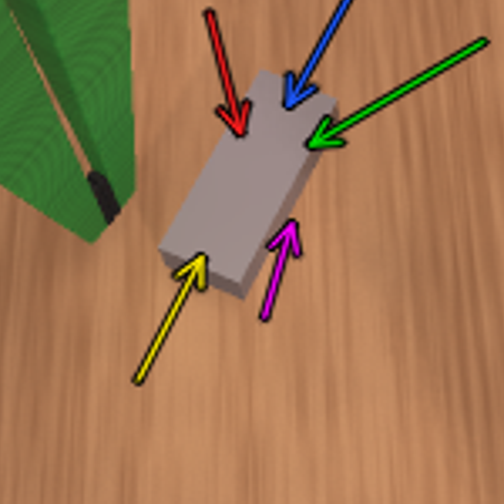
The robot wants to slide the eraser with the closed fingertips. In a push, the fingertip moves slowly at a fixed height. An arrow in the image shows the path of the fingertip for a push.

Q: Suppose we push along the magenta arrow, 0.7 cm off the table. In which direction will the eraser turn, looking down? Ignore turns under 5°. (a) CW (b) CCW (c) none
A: c
